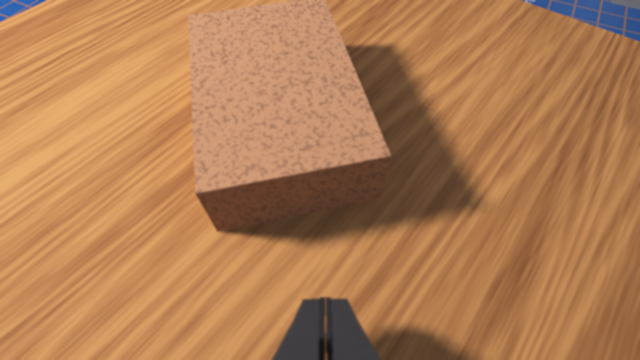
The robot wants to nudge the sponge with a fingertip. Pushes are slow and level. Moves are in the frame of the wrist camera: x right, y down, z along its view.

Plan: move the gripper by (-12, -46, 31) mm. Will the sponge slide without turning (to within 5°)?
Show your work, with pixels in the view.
The push goes from (325, 318) to (292, 159).
In the view, it goes mostly up.
The center of mass is at (277, 99).
The push's line passes through the center of mass.
Pushing up, through the center of mass, slides it with almost no turn.
Answer: Yes.

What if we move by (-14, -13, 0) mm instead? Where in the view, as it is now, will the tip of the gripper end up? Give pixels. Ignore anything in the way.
(273, 272)

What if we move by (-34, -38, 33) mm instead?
(232, 180)
